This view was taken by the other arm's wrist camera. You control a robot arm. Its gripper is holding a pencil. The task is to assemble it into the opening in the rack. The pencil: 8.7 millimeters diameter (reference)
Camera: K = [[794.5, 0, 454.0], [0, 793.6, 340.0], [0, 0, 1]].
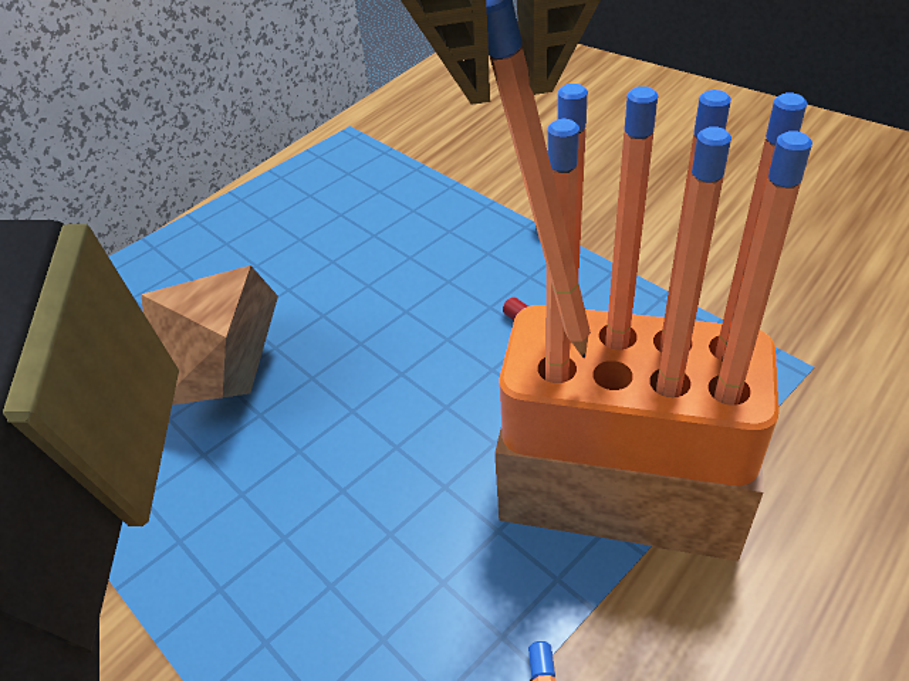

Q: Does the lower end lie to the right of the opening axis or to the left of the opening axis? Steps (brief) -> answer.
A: Lower end at x=584, y=357, opening at x=612, y=375
Gap along the axis ≈ 13.4 mm
Pushed straight in, it lands at x=582, y=383
Its miss has a component of 29.5 px to the left
Scale that way ≈ 2.85 px/mm
Offset = 29.5 / 2.85 = 10.4 mm
=> Left
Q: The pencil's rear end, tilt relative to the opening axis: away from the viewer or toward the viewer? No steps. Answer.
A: Toward
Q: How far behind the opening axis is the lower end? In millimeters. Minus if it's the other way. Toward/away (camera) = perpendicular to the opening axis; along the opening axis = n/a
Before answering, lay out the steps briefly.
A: Lower end at x=584, y=357, opening at x=612, y=375
Gap along the axis ≈ 13.4 mm
Pushed straight in, it lands at x=582, y=383
Its miss has a component of 10.5 px toward the viewer
Scale that way ≈ 2.1 px/mm
Offset = 10.5 / 2.1 = 5.0 mm
=> -5.0
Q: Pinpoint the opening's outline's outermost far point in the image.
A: x=613, y=360
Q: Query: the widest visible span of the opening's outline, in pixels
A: 40 px
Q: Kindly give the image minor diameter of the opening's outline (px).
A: 29 px
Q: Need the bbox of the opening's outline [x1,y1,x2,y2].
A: [592, 360, 632, 390]
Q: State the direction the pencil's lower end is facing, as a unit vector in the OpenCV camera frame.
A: [0.28, 0.64, 0.71]
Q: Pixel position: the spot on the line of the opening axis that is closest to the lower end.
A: x=615, y=349
